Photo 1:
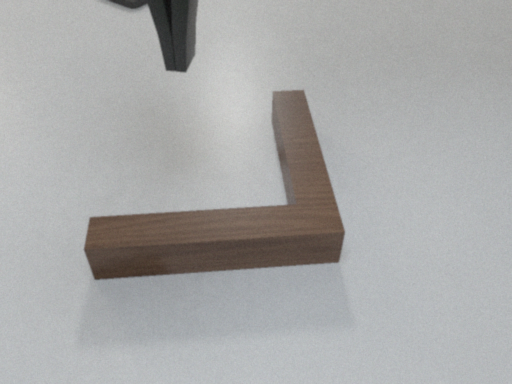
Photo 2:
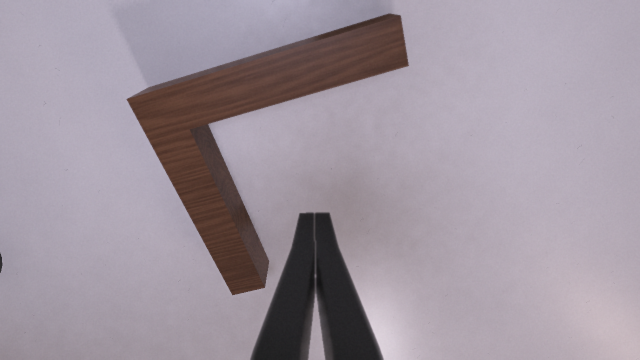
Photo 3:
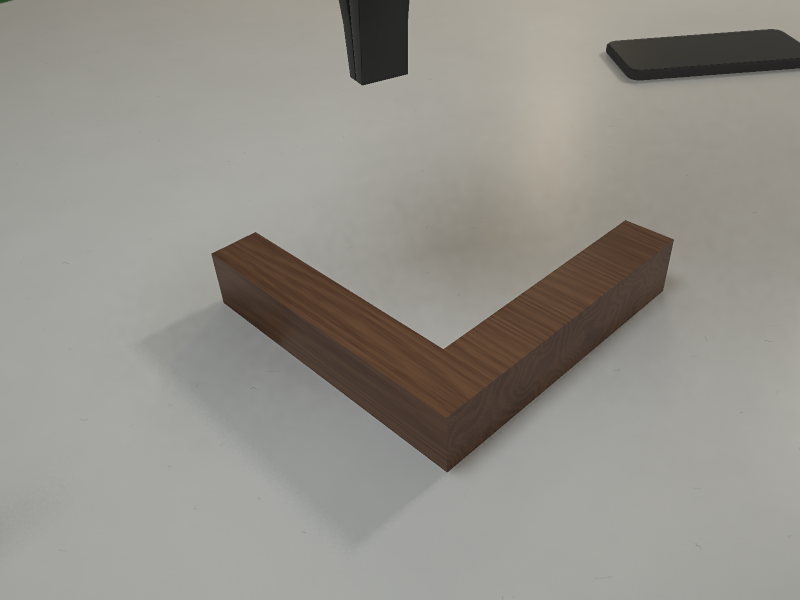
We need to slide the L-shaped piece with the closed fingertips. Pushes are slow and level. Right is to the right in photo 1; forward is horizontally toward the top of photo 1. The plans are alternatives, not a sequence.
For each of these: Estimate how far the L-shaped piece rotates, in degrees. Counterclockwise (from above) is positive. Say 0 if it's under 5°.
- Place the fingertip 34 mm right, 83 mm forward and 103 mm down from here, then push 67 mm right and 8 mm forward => -22
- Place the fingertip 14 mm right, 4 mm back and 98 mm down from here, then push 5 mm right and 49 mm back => 11
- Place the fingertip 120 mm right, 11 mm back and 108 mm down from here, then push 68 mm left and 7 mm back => -17
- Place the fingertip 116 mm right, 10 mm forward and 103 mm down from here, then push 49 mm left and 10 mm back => 0
